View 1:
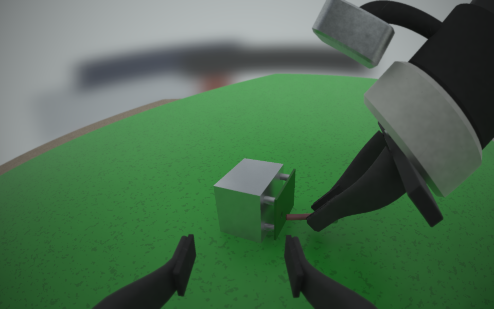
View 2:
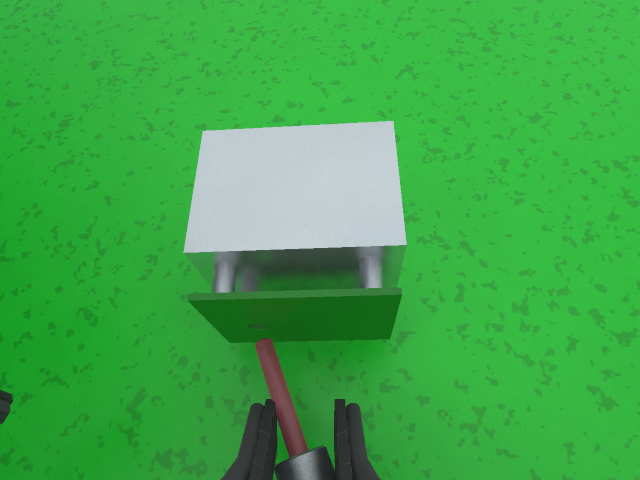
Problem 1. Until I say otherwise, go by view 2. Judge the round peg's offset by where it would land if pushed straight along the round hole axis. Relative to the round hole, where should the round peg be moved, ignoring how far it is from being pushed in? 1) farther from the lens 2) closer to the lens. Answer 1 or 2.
2
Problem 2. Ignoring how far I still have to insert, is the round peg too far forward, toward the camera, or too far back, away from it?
It's too far back.
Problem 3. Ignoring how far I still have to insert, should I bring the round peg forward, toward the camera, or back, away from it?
I should bring it forward.
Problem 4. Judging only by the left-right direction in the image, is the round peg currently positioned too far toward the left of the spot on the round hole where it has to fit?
No
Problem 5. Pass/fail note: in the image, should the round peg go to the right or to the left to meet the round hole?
To the left
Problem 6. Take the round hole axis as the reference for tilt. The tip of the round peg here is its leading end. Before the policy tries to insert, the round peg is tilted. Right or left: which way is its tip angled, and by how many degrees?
Left, 20 degrees
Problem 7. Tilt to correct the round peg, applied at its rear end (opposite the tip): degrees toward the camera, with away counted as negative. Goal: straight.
-5°
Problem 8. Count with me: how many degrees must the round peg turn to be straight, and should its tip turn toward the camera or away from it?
5 degrees, toward the camera.
